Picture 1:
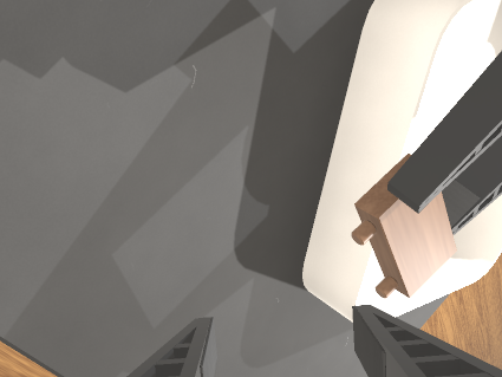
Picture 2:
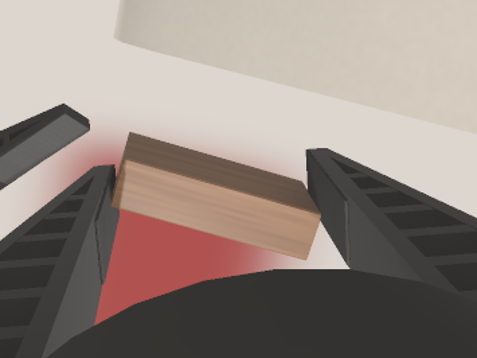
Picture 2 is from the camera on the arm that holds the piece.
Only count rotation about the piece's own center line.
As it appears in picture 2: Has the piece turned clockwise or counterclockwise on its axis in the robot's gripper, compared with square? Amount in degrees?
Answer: Clockwise, 21°
